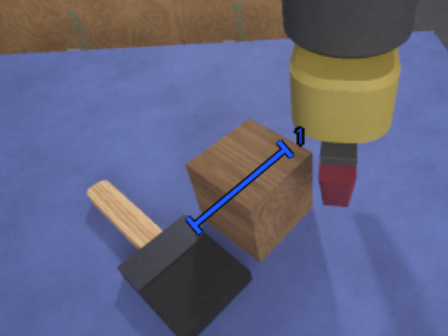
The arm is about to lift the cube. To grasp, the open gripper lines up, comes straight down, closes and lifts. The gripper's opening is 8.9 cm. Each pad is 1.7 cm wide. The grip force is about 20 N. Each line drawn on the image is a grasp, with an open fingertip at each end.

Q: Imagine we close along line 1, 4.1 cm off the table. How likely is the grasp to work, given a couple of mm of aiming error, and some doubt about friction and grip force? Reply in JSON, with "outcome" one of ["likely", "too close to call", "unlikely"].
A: {"outcome": "likely"}
